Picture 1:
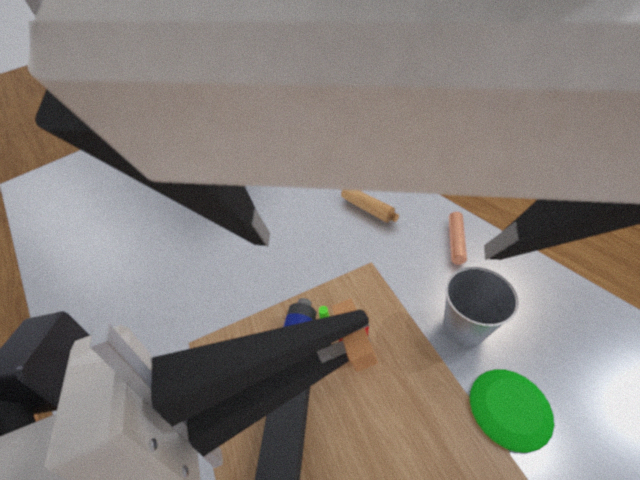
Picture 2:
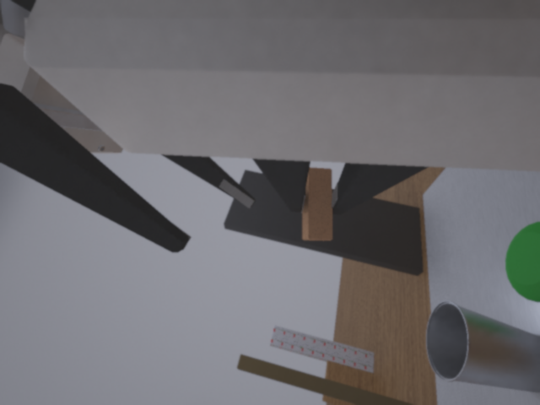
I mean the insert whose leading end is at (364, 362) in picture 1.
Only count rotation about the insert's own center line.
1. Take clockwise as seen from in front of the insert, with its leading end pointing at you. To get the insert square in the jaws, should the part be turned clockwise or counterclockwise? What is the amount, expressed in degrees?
Clockwise, 12°
